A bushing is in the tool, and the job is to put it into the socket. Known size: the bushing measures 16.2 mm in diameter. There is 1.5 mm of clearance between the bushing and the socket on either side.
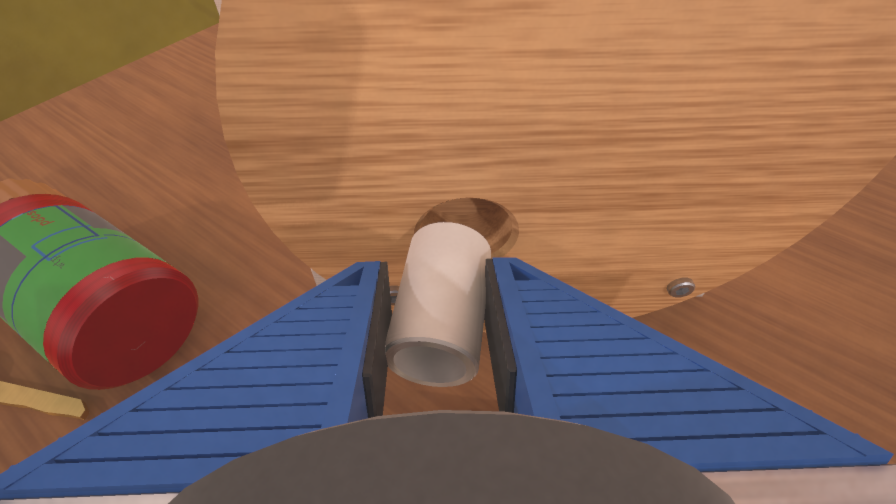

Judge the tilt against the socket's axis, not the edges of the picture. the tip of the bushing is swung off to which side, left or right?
right

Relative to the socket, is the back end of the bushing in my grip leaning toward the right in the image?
No

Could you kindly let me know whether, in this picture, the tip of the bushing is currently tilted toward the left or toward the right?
The tip is tilted toward the right.

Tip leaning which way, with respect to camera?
Away from the camera.

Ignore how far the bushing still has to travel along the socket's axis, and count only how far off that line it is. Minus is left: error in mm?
-3.4 mm
